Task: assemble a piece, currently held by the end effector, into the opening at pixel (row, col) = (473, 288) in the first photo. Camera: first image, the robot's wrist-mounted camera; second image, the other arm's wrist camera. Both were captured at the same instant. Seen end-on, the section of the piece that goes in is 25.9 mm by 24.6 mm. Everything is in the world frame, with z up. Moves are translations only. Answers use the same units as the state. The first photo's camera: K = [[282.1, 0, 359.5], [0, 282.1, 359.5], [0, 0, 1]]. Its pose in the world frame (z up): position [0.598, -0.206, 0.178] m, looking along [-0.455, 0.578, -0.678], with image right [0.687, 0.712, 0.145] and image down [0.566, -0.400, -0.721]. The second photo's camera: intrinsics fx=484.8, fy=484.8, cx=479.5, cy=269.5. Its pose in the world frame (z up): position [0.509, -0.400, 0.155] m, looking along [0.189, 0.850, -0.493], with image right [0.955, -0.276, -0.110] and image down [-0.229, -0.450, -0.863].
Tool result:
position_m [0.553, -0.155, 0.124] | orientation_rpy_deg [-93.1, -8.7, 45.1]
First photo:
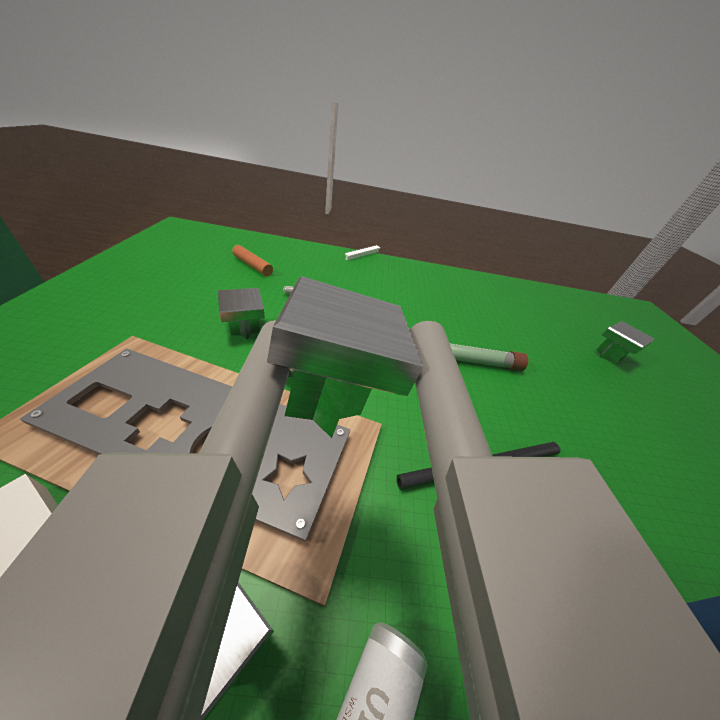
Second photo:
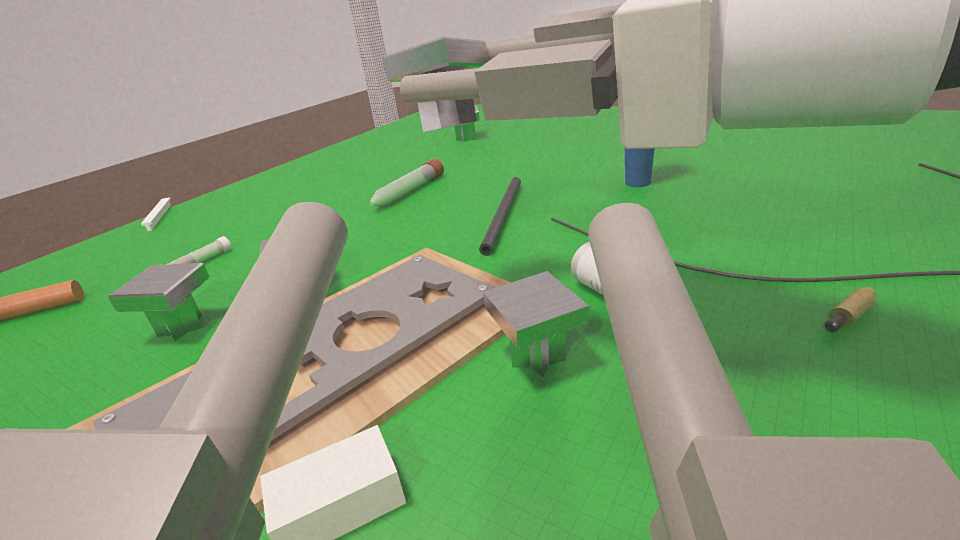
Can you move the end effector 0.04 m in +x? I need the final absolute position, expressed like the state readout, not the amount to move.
[0.593, -0.155, 0.124]
